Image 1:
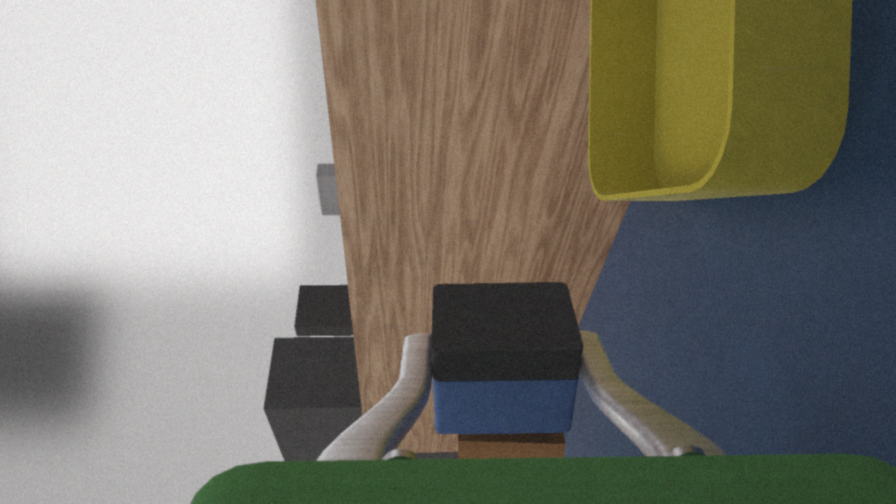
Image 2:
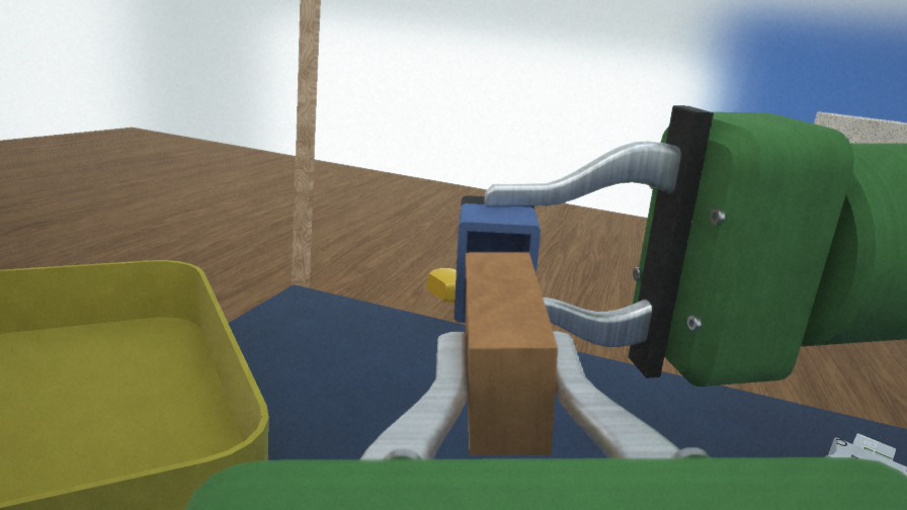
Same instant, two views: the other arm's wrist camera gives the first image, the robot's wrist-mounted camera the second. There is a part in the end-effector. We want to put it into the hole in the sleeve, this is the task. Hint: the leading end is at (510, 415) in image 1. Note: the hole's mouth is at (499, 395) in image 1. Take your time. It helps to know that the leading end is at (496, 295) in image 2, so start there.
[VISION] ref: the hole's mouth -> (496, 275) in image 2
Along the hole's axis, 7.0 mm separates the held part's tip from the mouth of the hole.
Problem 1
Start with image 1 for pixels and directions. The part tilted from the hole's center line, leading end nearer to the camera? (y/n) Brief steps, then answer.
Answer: Leading end at (510, 415)
10 mm back along its center line: (508, 442)
If it were straight, that would be at (508, 441)
The difference has a component of 1.2 px nearer to the camera
At about 3.28 px/mm, that's 1.2 / 3.28 = 0.4 mm
Its rear end leans asin(0.4 / 10) = 2° that way, so its leading end points further from the camera
Final answer: No

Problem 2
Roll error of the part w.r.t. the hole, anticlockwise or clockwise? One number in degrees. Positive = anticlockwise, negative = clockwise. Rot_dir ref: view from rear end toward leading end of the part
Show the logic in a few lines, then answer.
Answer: Across its leading end, its midline runs from (459, 413) to (561, 416)
Matched to the hole, that would run from (459, 415) to (561, 414)
So it's rolled about 3° anticlockwise
Final answer: 3

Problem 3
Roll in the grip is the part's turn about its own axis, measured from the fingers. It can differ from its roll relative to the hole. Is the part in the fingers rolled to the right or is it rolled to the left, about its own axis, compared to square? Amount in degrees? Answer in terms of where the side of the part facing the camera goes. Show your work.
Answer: Across its leading end, its midline runs from (459, 413) to (561, 416)
Square in the fingers, that would run from (459, 413) to (561, 416)
So it's rolled about 0°
Final answer: 0 degrees

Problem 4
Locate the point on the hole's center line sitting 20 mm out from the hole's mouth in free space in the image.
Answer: (497, 448)

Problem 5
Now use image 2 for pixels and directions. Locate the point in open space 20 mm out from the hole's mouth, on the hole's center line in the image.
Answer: (497, 308)

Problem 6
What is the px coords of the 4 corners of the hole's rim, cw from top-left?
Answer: (467, 230), (531, 234), (522, 318), (462, 314)

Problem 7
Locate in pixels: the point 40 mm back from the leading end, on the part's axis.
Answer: (508, 380)

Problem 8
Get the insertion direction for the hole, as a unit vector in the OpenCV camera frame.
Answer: [0.04, -0.37, 0.93]

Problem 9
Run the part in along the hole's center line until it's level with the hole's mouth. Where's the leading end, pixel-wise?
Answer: (495, 284)

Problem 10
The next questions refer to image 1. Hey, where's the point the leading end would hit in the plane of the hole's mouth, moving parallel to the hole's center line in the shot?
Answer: (511, 395)

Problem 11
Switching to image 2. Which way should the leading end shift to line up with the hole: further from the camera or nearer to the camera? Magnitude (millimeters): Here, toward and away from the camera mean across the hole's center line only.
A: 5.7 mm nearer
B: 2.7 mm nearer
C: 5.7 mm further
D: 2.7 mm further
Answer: B

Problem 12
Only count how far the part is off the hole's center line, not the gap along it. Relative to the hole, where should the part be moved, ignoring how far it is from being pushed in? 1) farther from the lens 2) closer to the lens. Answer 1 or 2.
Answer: 2
